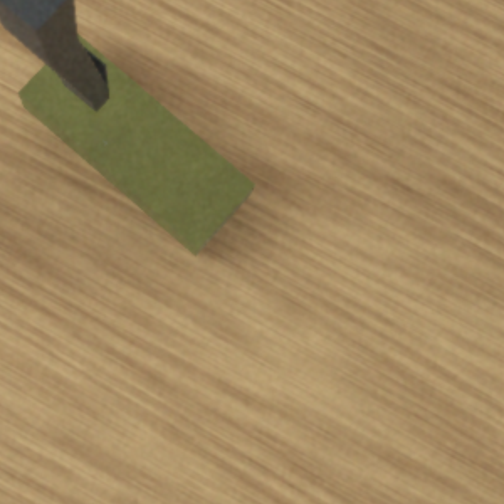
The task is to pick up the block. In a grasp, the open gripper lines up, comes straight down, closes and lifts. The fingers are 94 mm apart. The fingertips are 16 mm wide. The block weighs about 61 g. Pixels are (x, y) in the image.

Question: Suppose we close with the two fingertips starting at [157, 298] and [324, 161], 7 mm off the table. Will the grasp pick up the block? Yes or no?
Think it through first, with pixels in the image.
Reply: Way in: clear.
The fingers overlap it by 11 mm from their tips.
They meet a corner or a slope.
That's too steep for friction to hold.
Answer: No
